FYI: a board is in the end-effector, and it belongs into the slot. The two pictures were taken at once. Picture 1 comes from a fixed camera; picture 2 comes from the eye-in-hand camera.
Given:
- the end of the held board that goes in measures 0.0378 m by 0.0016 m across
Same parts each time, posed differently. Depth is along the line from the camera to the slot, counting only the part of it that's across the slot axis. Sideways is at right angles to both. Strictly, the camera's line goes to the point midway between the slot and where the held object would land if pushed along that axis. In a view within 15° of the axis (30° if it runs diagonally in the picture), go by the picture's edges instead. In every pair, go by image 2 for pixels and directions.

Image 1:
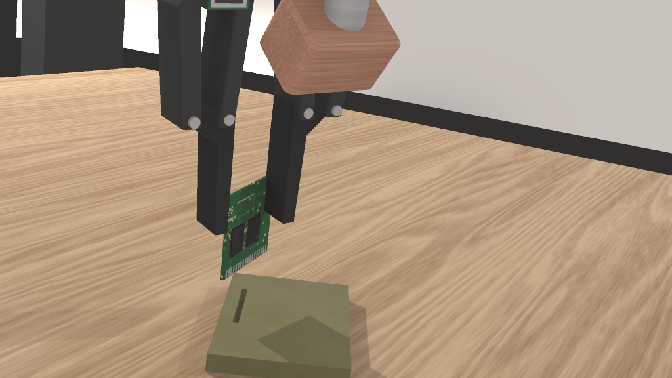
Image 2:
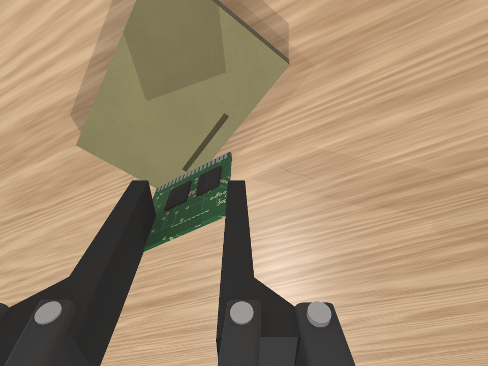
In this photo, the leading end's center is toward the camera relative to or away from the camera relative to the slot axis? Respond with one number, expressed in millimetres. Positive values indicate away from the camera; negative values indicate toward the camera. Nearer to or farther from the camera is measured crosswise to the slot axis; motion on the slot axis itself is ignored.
2.8
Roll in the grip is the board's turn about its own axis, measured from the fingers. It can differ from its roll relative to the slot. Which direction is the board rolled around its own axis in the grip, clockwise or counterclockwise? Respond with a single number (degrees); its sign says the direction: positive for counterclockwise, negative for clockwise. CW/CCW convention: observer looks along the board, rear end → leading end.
29.1
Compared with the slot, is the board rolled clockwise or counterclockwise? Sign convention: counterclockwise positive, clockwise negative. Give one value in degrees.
-24.6
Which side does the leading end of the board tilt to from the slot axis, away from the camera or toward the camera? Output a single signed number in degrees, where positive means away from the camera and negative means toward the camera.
5.6
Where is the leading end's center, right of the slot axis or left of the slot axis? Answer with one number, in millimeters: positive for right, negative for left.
-0.8
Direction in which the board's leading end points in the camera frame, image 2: [0.00, -0.56, 0.83]

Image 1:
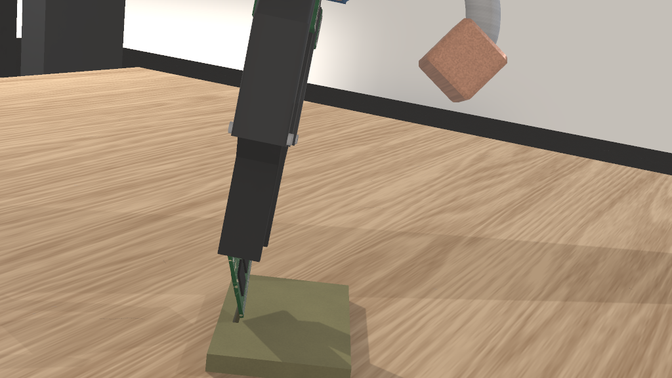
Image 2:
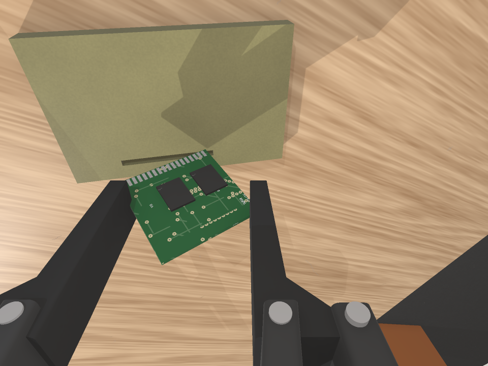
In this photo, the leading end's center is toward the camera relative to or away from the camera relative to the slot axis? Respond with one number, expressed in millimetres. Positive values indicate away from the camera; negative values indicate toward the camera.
-1.6
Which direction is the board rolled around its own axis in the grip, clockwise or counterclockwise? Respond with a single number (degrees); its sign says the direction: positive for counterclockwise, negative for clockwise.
-5.4
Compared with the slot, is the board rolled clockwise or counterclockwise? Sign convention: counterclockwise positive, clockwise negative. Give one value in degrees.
-0.9
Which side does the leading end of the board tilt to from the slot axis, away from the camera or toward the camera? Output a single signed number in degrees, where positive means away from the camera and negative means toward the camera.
-6.5
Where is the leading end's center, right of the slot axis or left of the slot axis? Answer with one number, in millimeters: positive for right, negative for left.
-1.6
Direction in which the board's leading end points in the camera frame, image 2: [-0.57, -0.64, 0.51]
